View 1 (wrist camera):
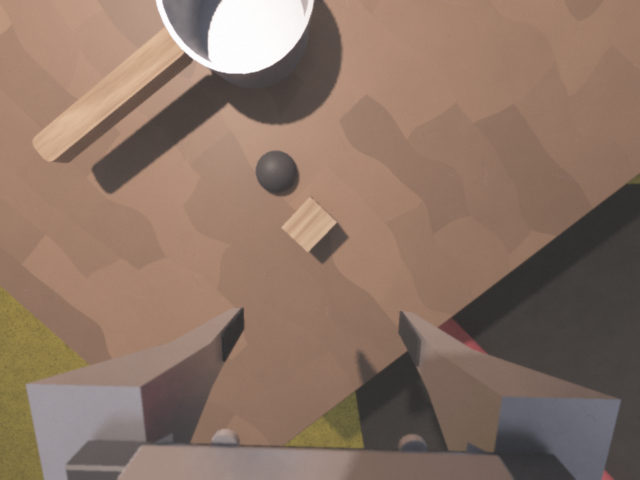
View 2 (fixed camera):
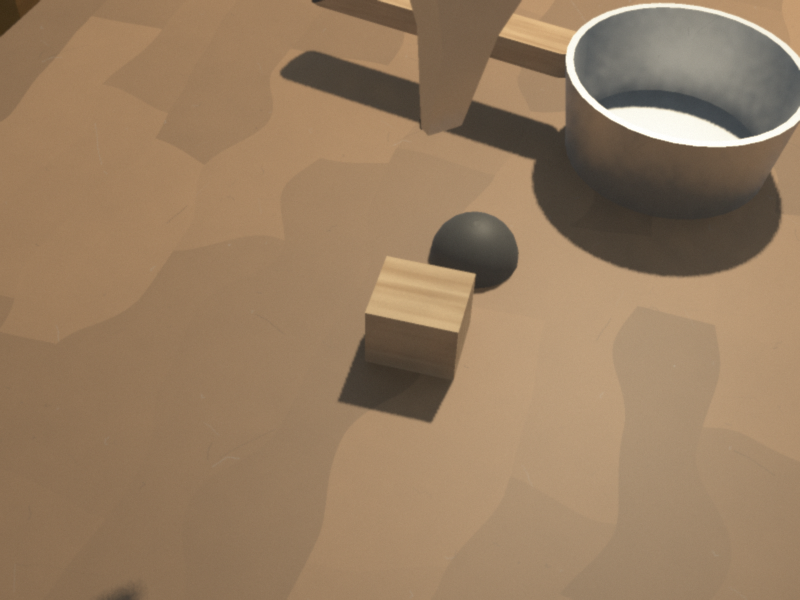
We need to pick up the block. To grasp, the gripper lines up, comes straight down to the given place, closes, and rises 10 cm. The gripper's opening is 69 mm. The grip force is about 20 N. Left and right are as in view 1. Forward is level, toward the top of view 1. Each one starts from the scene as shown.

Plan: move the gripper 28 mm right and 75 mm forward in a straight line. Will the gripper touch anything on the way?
No.

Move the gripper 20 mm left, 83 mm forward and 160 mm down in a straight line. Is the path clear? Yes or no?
No

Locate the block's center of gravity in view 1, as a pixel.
(309, 223)

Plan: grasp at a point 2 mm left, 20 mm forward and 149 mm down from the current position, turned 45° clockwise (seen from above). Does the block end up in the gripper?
Yes

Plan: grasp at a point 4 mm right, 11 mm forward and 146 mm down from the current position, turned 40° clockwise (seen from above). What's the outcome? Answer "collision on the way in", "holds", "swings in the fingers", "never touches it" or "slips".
collision on the way in

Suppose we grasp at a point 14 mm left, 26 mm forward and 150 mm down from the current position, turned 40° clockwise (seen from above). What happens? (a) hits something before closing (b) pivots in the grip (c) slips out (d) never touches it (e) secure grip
e

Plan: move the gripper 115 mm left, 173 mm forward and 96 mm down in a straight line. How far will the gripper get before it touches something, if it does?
All the way

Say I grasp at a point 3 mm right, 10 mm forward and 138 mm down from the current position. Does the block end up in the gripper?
No

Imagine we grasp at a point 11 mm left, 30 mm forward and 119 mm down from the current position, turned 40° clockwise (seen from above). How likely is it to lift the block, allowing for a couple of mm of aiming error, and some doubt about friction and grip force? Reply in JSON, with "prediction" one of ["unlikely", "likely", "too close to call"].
{"prediction": "unlikely"}

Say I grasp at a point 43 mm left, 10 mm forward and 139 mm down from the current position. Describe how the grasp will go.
A finger hits the block on the way in.
